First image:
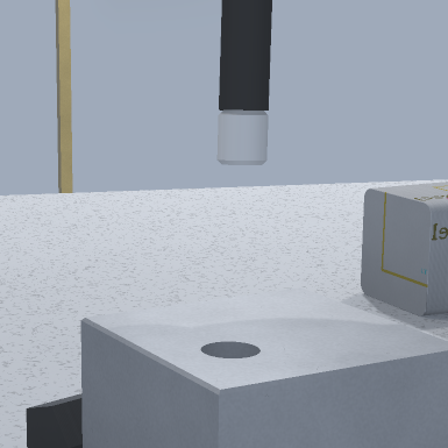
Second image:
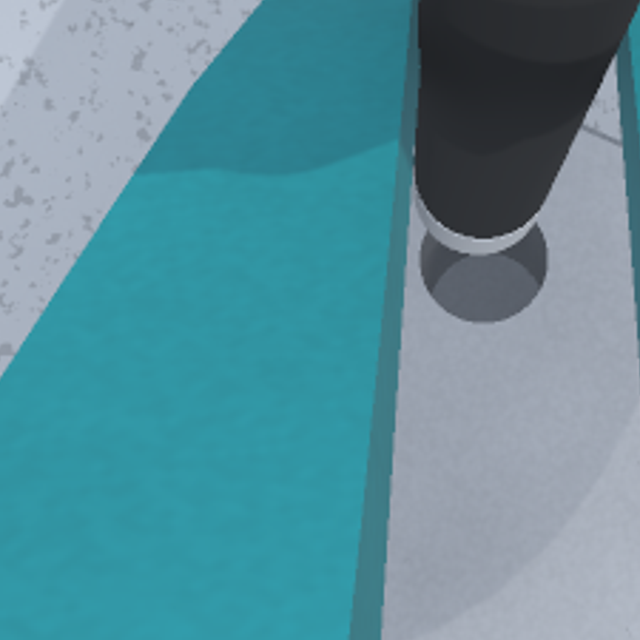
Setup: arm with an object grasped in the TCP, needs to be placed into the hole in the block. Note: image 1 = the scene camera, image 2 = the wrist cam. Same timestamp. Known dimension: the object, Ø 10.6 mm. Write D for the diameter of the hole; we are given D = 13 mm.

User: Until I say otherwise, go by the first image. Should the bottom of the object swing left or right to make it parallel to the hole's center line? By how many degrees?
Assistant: 1° right

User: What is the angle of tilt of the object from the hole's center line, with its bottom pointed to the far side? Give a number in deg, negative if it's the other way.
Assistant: -7

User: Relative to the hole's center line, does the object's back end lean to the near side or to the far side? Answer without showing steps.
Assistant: far side

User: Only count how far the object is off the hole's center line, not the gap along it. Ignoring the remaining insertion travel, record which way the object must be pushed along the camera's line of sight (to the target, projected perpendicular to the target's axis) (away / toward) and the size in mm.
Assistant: Toward, 3 mm

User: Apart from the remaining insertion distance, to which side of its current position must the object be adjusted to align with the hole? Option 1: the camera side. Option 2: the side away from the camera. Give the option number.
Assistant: 1

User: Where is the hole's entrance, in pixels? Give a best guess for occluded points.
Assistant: (230, 349)

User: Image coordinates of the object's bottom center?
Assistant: (241, 164)

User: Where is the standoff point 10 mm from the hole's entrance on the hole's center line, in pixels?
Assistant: (231, 306)

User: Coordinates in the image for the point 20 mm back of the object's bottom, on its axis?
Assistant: (244, 70)

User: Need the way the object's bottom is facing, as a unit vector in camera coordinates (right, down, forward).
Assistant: [-0.01, 0.99, 0.13]

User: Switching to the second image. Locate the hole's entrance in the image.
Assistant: (483, 258)

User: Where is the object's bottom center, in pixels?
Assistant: (478, 191)

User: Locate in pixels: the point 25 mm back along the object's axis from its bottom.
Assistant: (490, 140)

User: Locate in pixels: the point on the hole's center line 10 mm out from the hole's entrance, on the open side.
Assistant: (482, 236)

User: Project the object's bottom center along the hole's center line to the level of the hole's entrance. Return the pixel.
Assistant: (484, 291)

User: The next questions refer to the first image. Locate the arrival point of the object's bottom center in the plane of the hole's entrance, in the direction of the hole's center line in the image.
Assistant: (238, 346)

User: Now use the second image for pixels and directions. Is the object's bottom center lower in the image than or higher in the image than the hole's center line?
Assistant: lower

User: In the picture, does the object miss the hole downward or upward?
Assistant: It misses downward in the picture.
